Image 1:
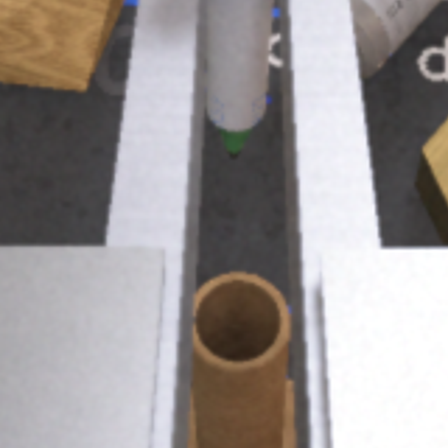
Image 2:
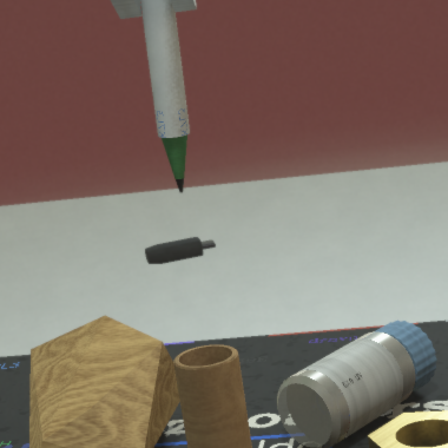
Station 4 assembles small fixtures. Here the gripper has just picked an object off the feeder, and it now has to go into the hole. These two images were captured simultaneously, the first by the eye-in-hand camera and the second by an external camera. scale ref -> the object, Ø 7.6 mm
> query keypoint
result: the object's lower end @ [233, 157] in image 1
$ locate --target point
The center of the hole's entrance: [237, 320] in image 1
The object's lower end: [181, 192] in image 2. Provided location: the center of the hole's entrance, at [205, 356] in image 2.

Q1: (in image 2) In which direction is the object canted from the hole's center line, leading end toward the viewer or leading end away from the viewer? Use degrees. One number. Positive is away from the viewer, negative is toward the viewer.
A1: 0.3
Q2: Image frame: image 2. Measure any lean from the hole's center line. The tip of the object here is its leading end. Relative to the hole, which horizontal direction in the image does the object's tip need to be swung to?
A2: Right
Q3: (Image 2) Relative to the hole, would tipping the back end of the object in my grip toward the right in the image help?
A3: No
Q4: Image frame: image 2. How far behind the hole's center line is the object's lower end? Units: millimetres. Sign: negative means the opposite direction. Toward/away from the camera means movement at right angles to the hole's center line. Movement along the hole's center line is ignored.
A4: 7
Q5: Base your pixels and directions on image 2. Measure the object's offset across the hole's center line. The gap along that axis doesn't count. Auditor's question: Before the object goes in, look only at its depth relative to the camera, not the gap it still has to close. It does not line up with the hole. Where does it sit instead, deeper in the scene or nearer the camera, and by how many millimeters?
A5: Deeper in the scene, 7 mm
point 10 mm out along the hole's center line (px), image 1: [237, 295]
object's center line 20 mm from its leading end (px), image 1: [236, 81]
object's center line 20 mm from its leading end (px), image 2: [171, 110]
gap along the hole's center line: 40 mm
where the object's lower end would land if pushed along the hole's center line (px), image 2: [205, 346]
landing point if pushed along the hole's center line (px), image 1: [235, 278]
